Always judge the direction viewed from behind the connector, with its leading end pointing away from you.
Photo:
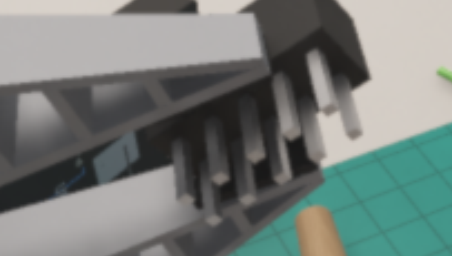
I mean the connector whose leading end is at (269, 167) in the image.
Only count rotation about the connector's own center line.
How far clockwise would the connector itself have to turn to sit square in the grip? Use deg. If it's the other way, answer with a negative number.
-17
